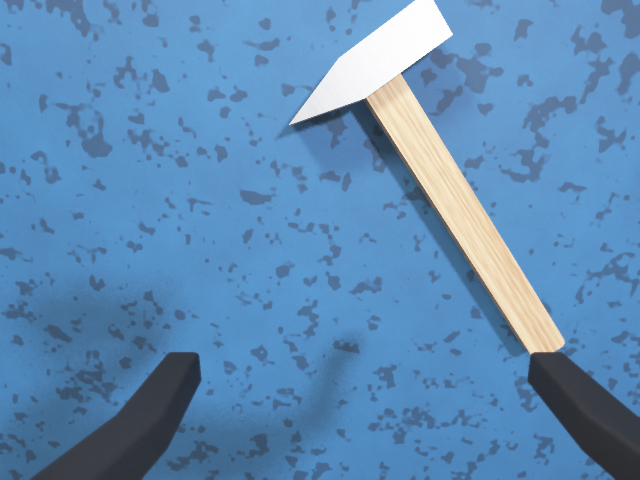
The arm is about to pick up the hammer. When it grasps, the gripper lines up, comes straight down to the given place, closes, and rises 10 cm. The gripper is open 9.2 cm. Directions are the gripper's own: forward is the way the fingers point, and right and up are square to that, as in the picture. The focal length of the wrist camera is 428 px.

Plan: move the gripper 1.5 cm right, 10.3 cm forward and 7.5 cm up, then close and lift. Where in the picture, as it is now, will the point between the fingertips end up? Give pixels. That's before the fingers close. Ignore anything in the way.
[379, 105]

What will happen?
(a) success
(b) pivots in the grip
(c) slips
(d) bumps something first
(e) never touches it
a

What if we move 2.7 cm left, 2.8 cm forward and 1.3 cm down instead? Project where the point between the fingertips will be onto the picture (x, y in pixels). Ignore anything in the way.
[279, 356]

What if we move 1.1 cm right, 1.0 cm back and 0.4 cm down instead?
[407, 401]

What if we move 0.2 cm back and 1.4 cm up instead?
[365, 325]

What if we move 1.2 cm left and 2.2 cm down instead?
[321, 434]
